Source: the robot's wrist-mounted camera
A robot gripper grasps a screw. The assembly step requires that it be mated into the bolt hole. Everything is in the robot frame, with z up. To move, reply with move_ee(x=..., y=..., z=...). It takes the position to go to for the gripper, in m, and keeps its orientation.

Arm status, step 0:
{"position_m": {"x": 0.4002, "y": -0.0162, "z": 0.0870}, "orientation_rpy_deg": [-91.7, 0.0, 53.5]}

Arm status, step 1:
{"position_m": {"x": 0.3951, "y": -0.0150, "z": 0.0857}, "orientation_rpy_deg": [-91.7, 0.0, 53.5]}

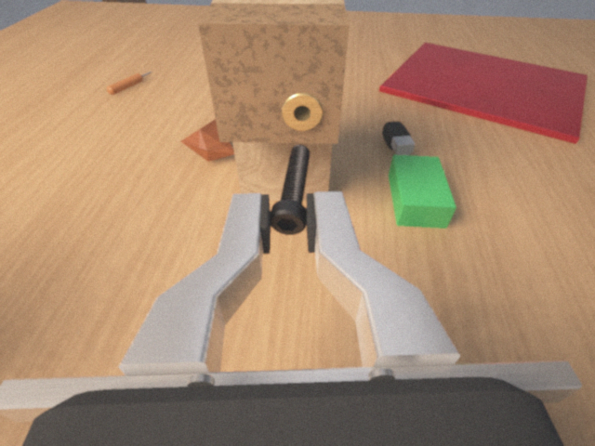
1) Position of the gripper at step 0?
{"x": 0.4002, "y": -0.0162, "z": 0.0870}

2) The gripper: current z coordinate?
0.0857
